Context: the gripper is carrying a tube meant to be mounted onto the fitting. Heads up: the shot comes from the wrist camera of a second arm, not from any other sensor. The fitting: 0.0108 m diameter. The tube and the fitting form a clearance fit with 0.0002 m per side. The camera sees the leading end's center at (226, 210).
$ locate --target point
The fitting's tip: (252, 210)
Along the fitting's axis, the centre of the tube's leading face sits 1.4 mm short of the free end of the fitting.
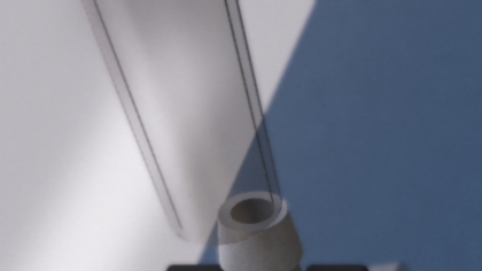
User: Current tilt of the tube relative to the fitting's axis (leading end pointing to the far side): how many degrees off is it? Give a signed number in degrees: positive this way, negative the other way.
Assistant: 1
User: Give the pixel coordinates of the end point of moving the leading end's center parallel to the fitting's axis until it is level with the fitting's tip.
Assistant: (228, 220)
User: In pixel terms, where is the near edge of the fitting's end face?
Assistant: (257, 230)
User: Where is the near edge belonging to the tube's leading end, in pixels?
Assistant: (233, 244)
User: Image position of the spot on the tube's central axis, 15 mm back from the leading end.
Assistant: (188, 88)
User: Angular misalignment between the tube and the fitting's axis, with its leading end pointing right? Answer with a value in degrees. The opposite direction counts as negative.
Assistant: 3
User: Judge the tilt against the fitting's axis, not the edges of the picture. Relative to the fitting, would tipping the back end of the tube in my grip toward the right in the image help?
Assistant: Yes
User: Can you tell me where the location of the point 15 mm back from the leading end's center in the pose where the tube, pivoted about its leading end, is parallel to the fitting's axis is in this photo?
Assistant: (196, 85)
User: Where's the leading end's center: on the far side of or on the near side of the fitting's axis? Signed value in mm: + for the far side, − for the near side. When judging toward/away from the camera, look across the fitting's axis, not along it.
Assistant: -1
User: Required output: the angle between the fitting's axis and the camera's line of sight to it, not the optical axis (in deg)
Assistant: 56°
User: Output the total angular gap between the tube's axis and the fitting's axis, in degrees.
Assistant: 3°
